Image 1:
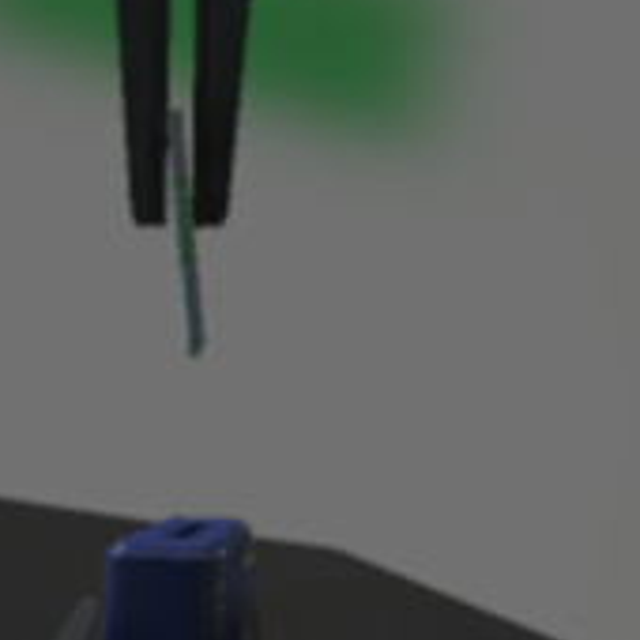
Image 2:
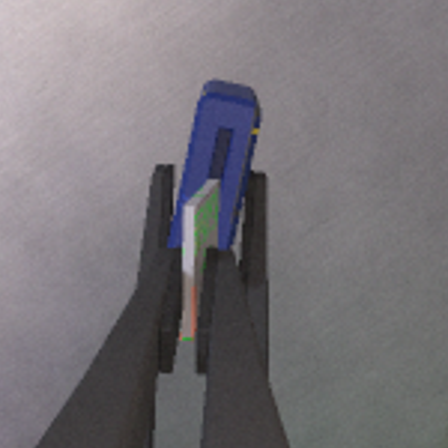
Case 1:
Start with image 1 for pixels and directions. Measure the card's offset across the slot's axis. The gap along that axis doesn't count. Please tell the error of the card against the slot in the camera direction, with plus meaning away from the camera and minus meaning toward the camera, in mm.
-6.7 mm

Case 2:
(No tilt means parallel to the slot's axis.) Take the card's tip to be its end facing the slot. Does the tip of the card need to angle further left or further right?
Further left
